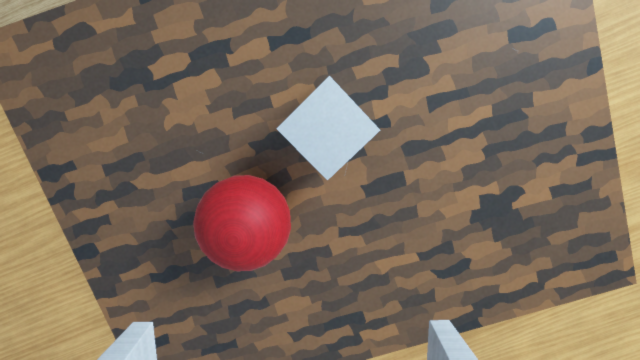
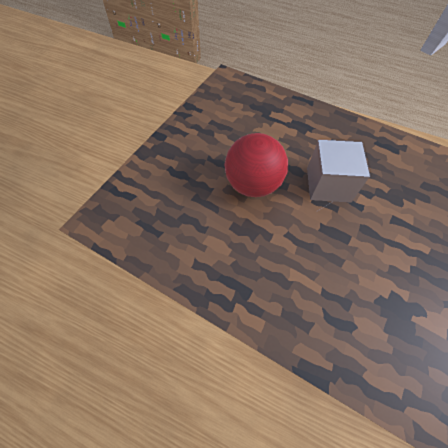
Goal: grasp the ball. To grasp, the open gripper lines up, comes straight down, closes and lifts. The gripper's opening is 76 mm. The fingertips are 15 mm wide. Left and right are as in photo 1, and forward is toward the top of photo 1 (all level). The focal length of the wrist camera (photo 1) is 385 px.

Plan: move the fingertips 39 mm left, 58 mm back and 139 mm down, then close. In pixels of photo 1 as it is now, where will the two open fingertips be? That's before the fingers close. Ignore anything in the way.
(190, 290) and (305, 289)

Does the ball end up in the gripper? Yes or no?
No
